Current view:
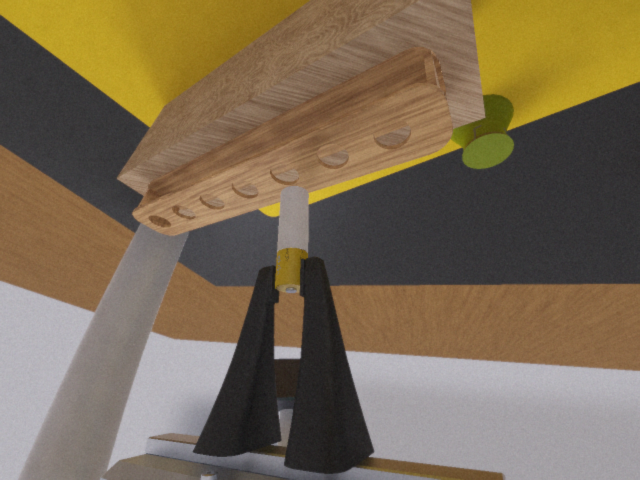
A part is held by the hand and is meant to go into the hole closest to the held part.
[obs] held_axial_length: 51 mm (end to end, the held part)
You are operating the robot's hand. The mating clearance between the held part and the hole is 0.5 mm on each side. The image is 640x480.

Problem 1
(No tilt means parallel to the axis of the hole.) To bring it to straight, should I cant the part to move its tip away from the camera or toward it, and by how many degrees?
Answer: Tip away from the camera, 3.4°
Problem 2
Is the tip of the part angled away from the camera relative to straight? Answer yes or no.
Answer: no
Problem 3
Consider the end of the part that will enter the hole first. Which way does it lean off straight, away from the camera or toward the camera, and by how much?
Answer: Toward the camera, 3.4°
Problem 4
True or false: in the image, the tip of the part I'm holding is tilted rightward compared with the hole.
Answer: False
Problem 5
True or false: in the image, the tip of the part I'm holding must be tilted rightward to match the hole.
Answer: True
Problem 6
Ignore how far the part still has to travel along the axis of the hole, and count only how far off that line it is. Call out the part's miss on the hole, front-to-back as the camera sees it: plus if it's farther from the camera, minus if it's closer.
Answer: +2.3 mm
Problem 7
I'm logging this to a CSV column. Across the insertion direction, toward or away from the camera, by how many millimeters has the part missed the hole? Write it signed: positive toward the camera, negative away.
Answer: -2.3
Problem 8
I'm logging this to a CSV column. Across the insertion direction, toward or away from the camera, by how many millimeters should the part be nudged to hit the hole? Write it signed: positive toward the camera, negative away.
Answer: 2.3
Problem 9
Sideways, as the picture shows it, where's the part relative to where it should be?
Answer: Too far right
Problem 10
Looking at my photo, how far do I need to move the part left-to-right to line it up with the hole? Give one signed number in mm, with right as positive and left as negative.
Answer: -7.3 mm
